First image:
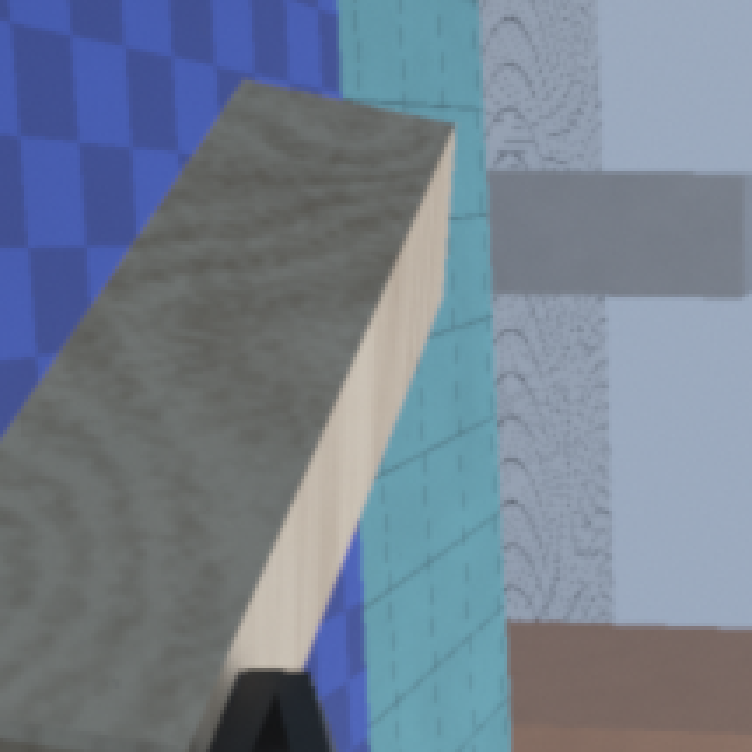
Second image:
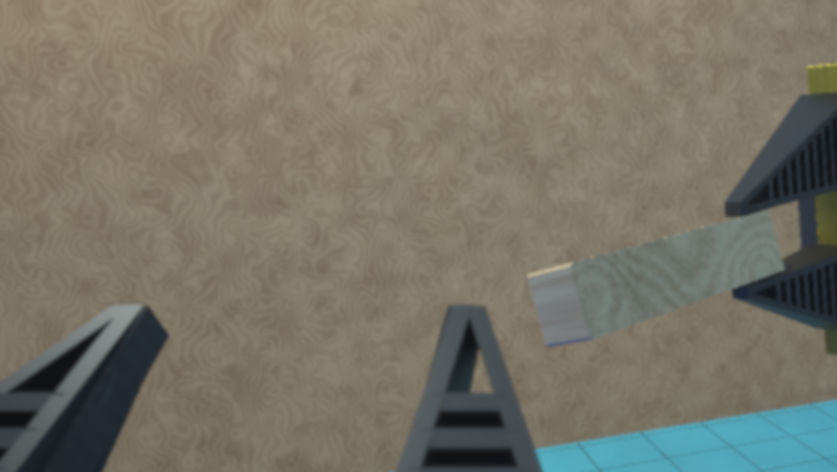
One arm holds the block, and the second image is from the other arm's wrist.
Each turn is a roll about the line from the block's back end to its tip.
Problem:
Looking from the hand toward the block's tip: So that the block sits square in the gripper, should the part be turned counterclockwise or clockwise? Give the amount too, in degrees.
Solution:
13° counterclockwise
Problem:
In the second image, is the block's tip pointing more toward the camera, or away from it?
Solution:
toward
